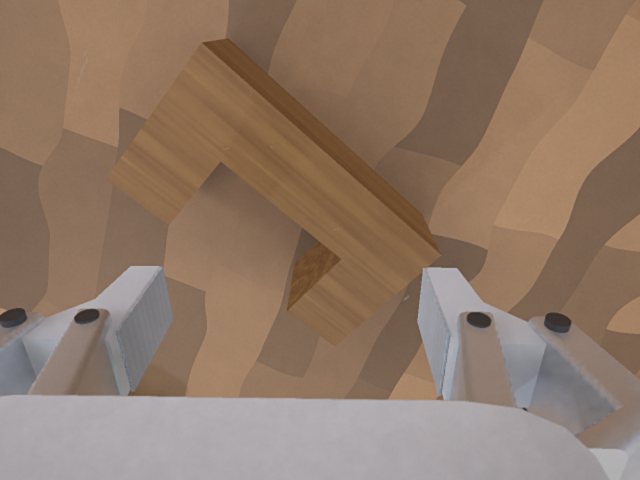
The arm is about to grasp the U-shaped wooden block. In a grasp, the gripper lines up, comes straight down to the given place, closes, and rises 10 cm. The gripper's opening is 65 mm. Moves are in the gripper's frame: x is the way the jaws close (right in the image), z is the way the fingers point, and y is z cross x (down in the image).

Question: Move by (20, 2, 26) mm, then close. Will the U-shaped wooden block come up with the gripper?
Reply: Yes

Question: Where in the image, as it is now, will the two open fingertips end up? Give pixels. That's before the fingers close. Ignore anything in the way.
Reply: (261, 254) and (471, 255)

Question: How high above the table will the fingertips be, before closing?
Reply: 24 mm
